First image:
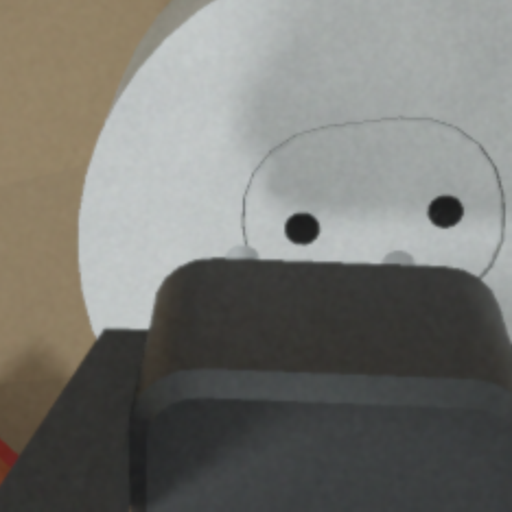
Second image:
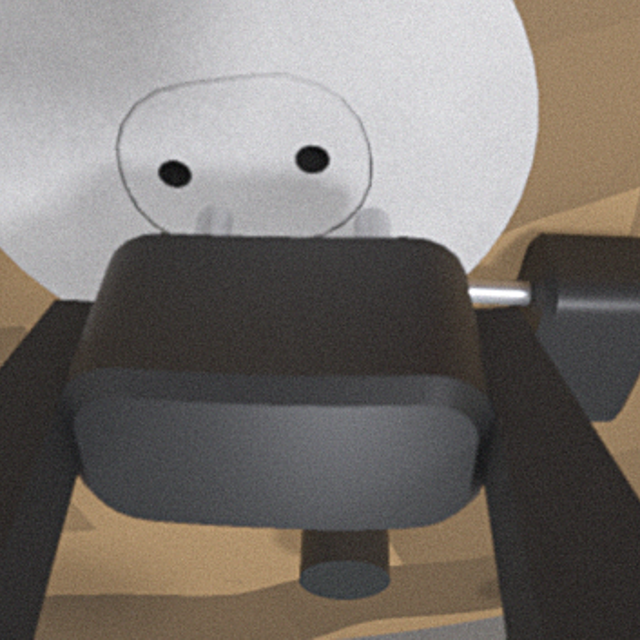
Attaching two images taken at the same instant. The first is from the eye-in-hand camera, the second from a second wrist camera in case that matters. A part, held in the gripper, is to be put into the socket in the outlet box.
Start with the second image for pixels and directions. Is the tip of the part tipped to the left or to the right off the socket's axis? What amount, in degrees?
0 deg
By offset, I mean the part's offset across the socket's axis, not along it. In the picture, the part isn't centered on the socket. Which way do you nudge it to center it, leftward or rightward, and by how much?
Leftward, 7 mm
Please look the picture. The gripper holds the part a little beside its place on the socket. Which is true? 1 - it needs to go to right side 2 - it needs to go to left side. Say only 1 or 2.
2
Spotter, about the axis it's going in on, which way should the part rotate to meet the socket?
Counterclockwise
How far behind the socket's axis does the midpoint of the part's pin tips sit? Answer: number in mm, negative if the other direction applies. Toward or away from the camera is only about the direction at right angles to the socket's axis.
-2
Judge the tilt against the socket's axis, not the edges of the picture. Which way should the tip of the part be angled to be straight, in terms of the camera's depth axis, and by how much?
Toward the camera, 4°
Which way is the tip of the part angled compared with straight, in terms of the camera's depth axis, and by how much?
Away from the camera, 4°
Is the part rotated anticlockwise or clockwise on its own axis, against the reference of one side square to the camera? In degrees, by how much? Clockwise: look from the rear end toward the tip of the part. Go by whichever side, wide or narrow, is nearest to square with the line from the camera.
5 deg anticlockwise
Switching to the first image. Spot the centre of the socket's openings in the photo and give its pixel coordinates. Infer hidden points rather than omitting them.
[373, 220]
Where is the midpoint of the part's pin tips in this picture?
[320, 261]
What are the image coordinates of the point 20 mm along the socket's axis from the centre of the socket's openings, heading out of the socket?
[389, 293]
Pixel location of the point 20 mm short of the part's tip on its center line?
[325, 357]
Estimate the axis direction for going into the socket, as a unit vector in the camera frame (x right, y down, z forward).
[0.01, -0.23, 0.97]
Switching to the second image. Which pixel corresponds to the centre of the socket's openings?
[242, 167]
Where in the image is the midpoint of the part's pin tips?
[293, 219]
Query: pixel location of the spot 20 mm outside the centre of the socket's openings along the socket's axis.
[223, 264]
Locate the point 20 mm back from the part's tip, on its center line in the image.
[285, 327]
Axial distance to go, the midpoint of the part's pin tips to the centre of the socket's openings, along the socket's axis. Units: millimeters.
12 mm
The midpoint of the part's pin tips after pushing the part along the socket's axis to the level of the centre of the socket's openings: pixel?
[298, 166]
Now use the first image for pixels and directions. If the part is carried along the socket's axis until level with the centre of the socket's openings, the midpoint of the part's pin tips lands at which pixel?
[316, 221]
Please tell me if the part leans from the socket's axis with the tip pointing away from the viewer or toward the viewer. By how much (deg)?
3 deg toward
